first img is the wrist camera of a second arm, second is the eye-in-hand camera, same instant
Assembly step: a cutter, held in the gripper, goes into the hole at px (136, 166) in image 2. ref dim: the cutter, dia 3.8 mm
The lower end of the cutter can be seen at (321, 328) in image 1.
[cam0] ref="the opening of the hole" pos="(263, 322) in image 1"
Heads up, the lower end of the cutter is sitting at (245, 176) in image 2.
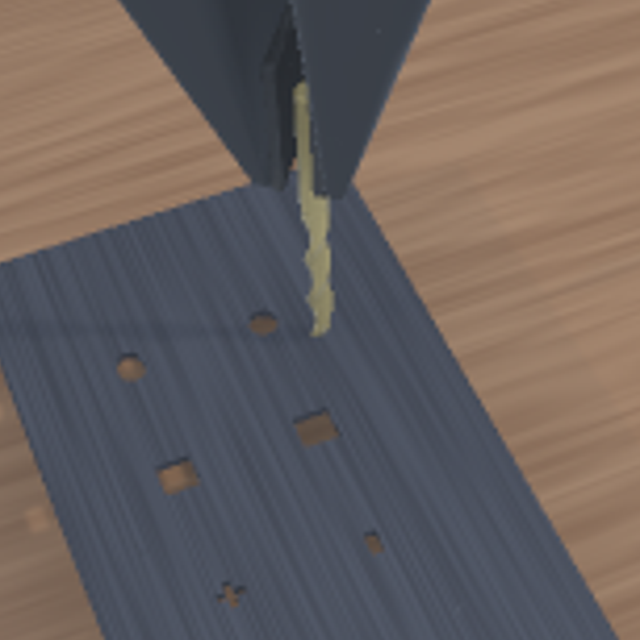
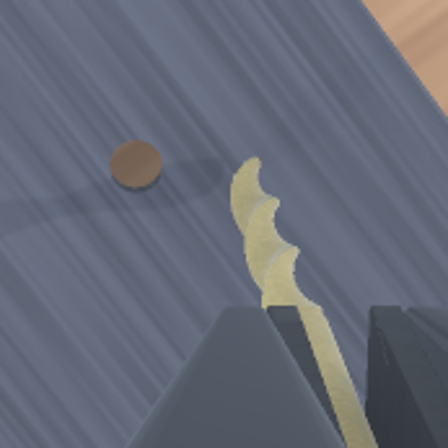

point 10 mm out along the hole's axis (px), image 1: (259, 278)
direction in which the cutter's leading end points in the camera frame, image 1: [-0.02, 0.57, 0.82]
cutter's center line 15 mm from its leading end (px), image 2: (270, 248)
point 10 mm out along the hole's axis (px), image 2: (139, 204)
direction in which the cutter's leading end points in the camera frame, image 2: [0.00, -0.18, 0.98]
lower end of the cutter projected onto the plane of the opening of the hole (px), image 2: (243, 170)
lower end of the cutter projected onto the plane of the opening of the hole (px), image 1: (321, 335)

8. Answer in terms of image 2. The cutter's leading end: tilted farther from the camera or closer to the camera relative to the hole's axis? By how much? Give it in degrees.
3° closer

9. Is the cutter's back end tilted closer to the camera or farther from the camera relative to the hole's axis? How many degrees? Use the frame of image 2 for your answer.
3° farther

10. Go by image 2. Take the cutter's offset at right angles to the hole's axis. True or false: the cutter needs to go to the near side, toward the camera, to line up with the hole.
True

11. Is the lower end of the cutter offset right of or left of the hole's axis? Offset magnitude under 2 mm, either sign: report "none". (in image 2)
right

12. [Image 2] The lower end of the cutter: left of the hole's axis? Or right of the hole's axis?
right

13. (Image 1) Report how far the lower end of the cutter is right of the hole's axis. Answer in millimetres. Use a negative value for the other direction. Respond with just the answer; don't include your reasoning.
8.4

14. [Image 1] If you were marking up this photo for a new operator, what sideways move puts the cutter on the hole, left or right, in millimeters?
Left, 8.4 mm

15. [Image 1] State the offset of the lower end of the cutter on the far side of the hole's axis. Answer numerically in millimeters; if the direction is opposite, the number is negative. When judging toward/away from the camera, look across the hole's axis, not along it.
-3.1

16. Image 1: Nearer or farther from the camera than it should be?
nearer
